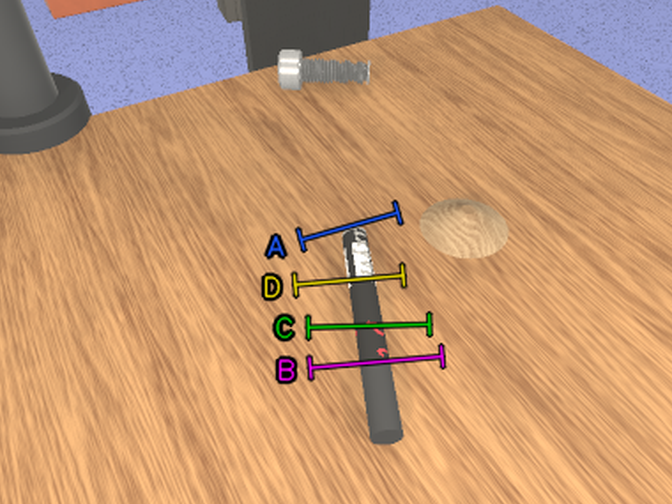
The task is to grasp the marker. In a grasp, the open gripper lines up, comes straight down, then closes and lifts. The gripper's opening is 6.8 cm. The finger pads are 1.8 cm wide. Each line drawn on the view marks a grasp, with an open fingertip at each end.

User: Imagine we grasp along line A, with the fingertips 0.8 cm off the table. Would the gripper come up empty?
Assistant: Yes.
